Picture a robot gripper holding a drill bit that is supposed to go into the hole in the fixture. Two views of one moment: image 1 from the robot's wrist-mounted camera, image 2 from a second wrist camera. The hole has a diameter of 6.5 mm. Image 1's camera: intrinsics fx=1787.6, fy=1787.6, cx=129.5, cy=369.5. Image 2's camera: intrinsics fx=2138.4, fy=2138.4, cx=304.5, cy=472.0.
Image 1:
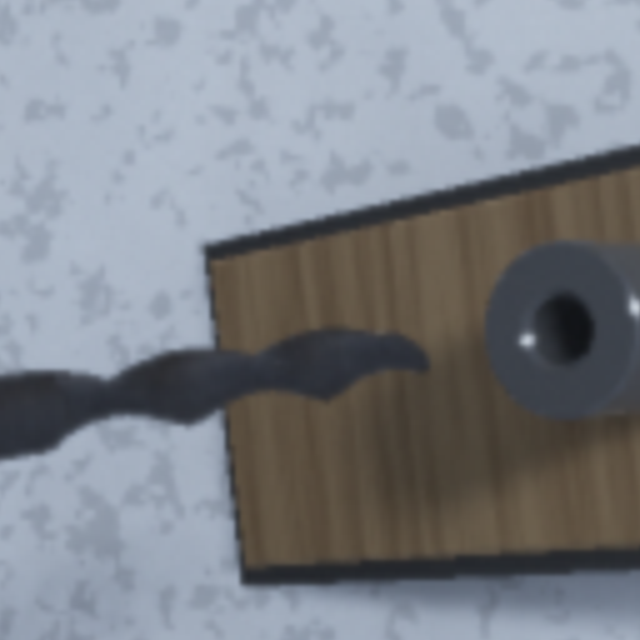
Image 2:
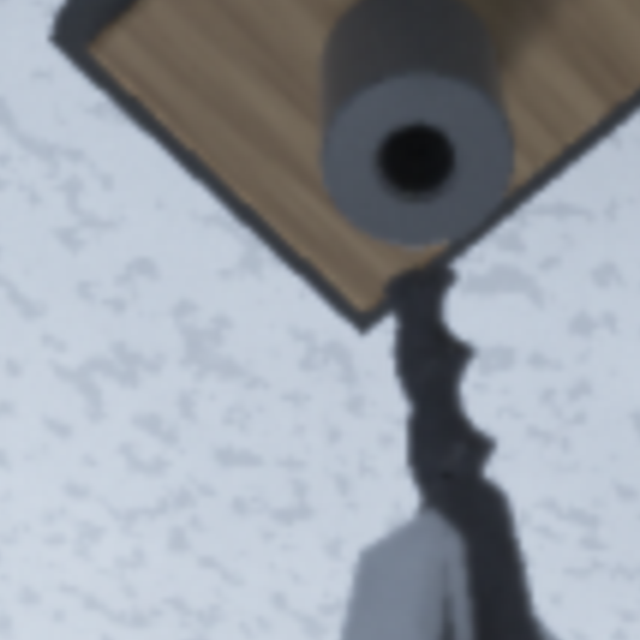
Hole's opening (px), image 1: [557, 330]
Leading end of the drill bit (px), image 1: [404, 351]
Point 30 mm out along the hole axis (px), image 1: [359, 338]
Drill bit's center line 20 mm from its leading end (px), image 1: [233, 380]
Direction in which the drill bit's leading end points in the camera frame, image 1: [0.76, -0.11, 0.64]
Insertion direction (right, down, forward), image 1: [0.71, -0.04, 0.71]
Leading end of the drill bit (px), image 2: [421, 282]
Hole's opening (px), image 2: [418, 162]
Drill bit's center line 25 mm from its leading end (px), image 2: [446, 421]
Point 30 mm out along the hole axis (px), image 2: [436, 331]
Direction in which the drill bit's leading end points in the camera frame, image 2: [-0.02, -0.45, 0.89]
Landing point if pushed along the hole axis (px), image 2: [408, 151]
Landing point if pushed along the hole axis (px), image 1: [558, 344]
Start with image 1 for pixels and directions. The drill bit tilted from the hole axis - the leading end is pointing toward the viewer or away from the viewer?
Toward
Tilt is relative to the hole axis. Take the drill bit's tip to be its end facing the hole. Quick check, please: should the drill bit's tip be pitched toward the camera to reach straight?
No
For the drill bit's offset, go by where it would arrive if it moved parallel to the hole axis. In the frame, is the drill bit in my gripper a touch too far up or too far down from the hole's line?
down
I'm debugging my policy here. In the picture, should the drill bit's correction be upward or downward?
Upward
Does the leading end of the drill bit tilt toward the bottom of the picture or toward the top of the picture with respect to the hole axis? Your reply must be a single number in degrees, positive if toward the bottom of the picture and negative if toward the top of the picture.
-4
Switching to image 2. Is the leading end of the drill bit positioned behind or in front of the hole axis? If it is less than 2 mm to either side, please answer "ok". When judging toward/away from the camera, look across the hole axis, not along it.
ok
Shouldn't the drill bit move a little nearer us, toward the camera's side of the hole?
No
